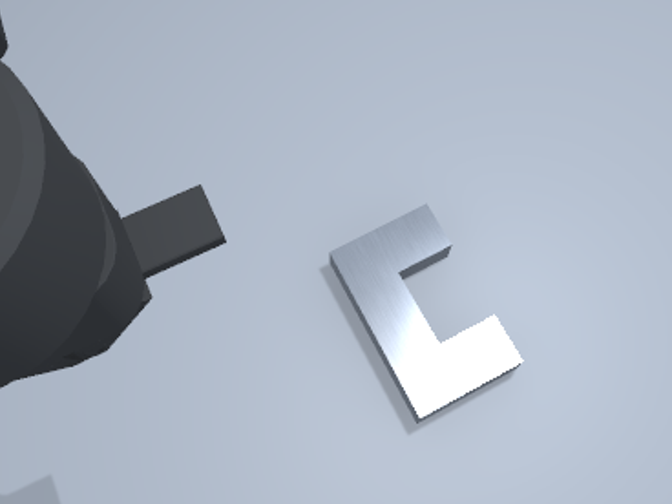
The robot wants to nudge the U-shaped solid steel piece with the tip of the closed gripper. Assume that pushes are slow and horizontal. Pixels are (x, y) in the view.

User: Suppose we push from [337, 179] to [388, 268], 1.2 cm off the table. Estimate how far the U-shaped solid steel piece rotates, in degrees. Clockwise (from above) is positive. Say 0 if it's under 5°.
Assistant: 0
